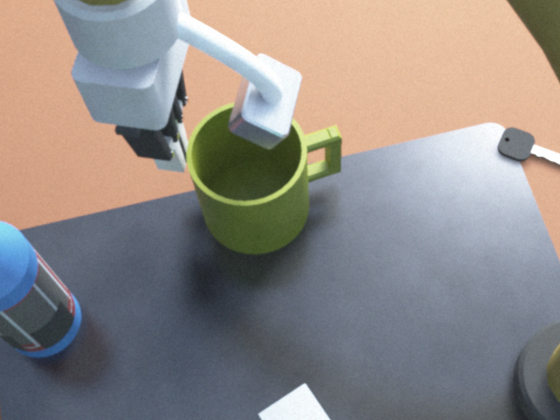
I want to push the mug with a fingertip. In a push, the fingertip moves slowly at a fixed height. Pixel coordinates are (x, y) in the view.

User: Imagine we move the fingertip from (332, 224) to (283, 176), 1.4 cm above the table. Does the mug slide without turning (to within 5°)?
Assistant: No.
